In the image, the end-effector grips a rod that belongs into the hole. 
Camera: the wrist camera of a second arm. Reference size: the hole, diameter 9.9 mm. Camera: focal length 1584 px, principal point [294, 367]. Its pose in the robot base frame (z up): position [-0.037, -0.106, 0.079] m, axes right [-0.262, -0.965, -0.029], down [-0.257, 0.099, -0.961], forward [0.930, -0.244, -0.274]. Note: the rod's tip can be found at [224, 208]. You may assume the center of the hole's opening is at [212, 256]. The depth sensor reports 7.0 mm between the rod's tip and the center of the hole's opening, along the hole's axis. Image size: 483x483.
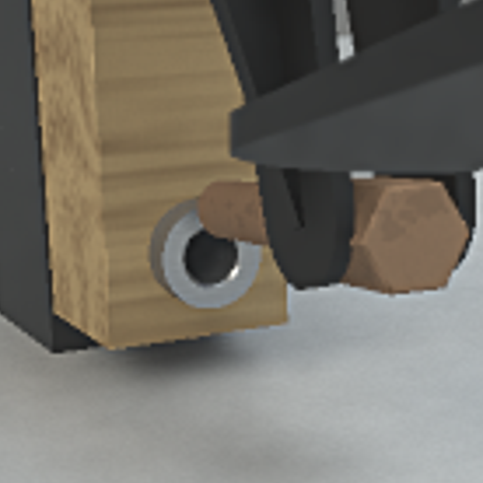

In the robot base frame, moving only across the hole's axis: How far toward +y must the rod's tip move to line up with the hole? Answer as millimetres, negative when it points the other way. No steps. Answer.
0

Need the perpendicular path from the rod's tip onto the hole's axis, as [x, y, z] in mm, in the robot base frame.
[0.1, -0.3, -9.3]

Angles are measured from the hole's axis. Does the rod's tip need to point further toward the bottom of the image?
No

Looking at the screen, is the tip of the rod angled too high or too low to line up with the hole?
Too low

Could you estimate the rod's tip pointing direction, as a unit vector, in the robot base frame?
[0.98, 0.15, -0.10]

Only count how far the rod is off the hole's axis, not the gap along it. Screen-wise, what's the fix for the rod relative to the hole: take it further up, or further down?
Take it further down on the screen.

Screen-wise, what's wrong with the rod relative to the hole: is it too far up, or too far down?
It's too far up on the screen.

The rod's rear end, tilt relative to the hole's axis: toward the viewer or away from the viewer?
Toward

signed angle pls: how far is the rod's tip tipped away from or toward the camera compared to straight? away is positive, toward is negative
+4°

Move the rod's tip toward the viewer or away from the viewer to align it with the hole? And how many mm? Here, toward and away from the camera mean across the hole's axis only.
Away, 5 mm

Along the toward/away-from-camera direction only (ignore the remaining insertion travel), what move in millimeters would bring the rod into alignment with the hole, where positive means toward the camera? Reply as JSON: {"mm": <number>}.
{"mm": -5}

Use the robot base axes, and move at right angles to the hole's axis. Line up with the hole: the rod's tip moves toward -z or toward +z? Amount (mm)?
-z, 9 mm
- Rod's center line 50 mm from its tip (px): [356, 229]
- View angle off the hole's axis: 25°
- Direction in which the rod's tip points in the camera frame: [-0.40, -0.15, 0.91]
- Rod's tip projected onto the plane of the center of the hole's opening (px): [208, 202]
